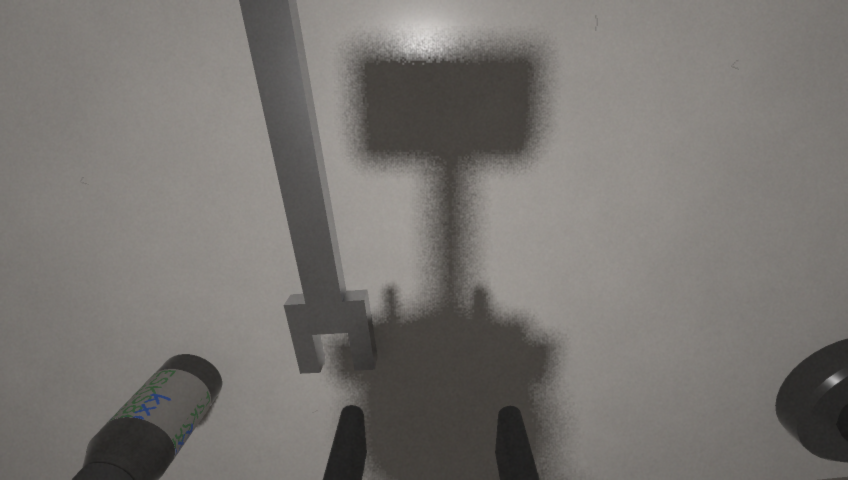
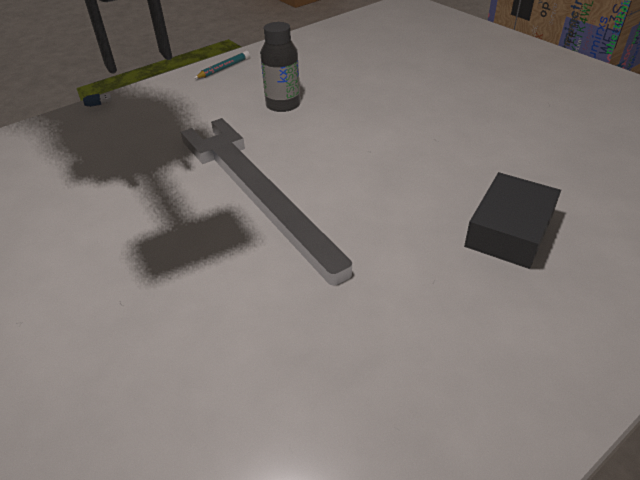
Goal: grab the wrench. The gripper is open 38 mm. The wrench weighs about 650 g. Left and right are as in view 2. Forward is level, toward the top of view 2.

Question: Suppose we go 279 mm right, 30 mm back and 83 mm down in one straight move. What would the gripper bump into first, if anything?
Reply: Nothing
